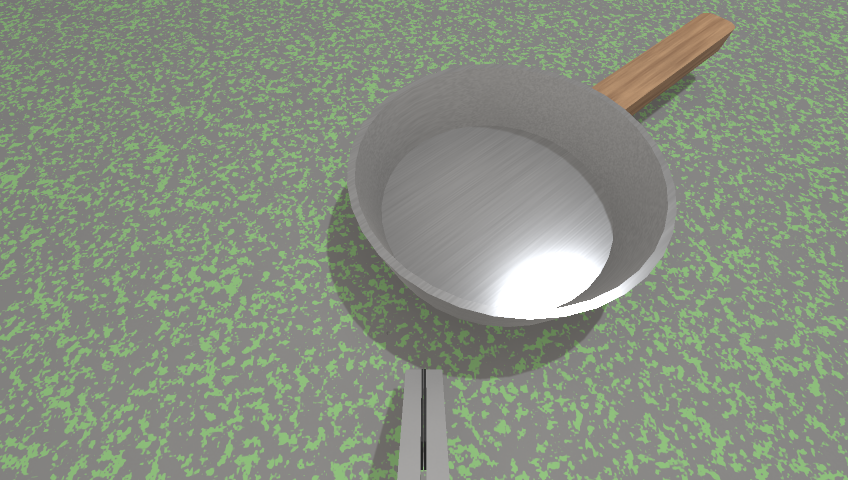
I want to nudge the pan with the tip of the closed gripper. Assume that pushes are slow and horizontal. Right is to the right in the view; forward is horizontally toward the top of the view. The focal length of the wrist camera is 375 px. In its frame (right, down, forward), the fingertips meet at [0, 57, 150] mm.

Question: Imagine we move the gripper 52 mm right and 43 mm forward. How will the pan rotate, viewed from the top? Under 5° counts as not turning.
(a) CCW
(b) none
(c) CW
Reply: a

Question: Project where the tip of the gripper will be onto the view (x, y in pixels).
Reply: [537, 282]

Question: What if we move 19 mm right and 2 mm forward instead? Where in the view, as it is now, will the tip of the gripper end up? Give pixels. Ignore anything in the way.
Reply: [470, 376]

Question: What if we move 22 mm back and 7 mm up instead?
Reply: [423, 443]

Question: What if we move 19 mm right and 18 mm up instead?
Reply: [477, 372]

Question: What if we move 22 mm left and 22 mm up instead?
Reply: [361, 370]

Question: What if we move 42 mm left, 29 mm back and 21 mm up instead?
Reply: [288, 468]
